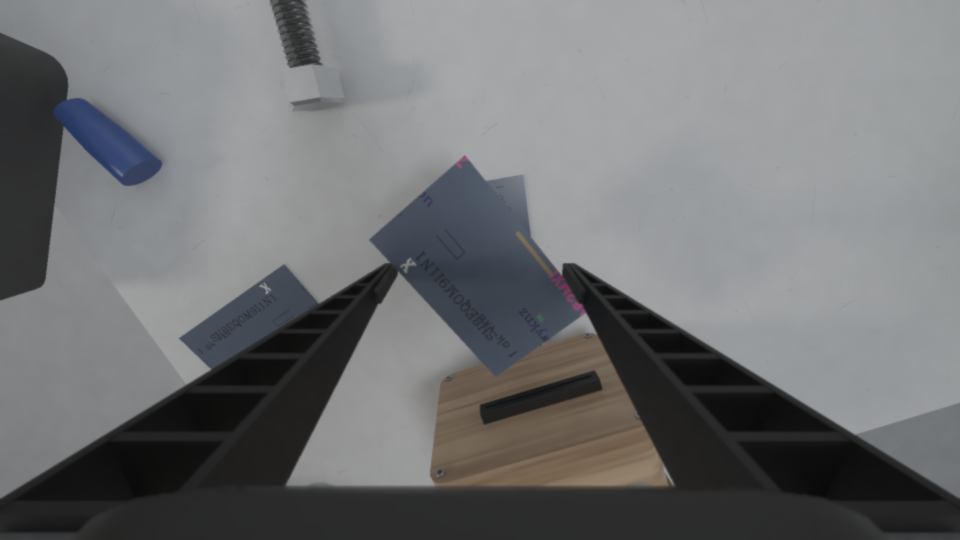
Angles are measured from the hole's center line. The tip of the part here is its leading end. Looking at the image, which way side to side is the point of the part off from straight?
Right

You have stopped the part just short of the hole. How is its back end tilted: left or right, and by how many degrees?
Left, 21°

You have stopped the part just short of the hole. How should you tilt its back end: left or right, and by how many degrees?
Right, 21°

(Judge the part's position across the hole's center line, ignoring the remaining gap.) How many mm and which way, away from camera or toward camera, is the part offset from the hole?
4.0 mm toward the camera.

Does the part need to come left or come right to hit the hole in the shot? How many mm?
Left, 8.5 mm

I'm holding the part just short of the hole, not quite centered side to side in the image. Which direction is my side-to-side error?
Rightward.

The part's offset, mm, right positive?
8.5 mm

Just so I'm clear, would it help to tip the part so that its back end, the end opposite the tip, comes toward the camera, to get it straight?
Yes

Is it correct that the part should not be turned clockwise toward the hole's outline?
Yes
